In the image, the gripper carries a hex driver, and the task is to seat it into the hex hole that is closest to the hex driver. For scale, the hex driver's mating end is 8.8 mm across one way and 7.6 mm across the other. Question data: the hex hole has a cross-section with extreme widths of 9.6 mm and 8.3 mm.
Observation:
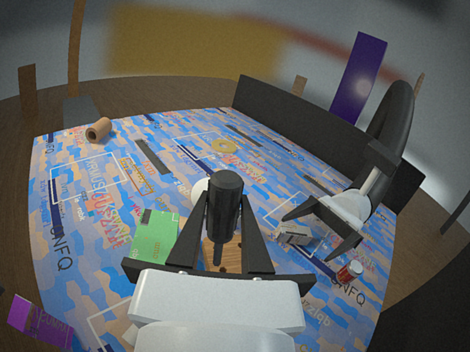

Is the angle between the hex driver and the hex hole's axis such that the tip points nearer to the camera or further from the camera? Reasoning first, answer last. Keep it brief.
If it were straight, the hex driver would be seen about 30° from end-on
It's seen about 33° from end-on
Its upper end leans 33 - 30 = 3° further from the camera, so its tip points nearer to the camera
Answer: Nearer
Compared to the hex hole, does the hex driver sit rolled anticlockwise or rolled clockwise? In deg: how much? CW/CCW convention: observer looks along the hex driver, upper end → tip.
Hard to tell from this view: probably between 47° clockwise and 10° clockwise. A closer look or another angle would help.
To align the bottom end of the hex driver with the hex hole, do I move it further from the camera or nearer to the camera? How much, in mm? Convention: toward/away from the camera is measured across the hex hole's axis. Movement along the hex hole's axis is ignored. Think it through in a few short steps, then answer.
Tip at (216, 263), hex hole at (223, 270)
Gap along the axis ≈ 15.3 mm
Pushed straight in, it lands at (214, 269)
Its miss has a component of 3.2 px nearer to the camera
Scale that way ≈ 0.74 px/mm
Offset = 3.2 / 0.74 = 4.3 mm
Answer: 4.3 mm further
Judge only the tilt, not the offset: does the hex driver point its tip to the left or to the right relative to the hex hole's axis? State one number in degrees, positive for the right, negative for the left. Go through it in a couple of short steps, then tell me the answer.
Tip at (216, 263)
50 mm back along its center line: (220, 233)
If it were straight, that would be at (226, 237)
The difference has a component of 7.7 px to the left
At about 1.12 px/mm, that's 7.7 / 1.12 = 6.9 mm
Its upper end leans asin(6.9 / 50) = 8° that way, so its tip points to the right
Answer: 8
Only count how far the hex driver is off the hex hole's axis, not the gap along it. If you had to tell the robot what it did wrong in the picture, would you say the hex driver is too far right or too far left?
I'd say it's too far left.
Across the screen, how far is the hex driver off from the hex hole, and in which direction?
9.4 mm to the left
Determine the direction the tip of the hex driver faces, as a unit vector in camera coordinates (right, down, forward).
[-0.13, 0.85, 0.52]
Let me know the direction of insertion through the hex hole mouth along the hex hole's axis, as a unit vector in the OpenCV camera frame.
[-0.25, 0.79, 0.56]
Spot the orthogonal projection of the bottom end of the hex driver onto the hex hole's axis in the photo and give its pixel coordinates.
(226, 264)
